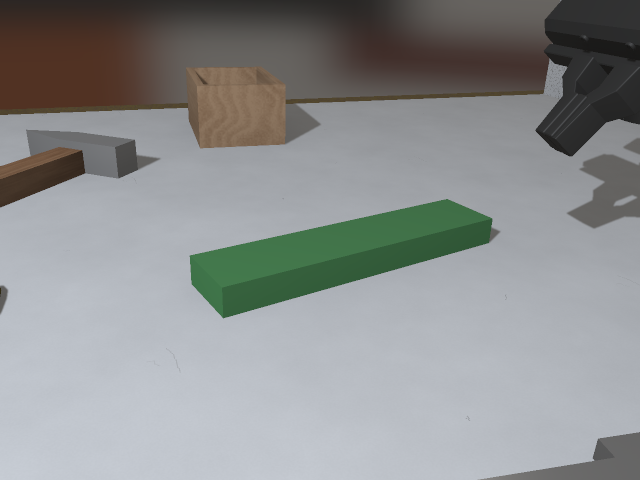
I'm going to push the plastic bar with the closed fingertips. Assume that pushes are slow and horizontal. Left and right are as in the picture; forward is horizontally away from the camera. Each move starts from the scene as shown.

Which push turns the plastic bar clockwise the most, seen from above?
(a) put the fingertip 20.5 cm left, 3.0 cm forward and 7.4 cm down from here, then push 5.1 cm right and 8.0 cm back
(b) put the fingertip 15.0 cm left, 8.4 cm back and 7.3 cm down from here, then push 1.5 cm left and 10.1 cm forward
(b)

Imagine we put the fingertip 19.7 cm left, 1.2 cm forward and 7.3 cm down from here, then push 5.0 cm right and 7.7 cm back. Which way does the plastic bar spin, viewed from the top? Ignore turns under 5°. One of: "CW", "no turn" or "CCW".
CCW

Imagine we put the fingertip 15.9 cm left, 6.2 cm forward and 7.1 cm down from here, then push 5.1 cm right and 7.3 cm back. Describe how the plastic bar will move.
It slides, and turns counterclockwise by about 35° (seen from above).

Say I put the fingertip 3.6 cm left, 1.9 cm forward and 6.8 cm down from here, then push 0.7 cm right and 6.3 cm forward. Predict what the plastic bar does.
It slides, and turns counterclockwise by about 20° (seen from above).

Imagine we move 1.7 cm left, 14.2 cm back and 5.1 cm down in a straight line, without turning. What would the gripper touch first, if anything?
Nothing
